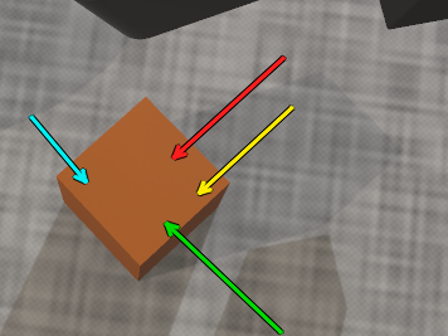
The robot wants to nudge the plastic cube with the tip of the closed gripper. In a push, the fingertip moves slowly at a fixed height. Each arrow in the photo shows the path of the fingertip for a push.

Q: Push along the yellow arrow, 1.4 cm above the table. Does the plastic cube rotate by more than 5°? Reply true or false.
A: true
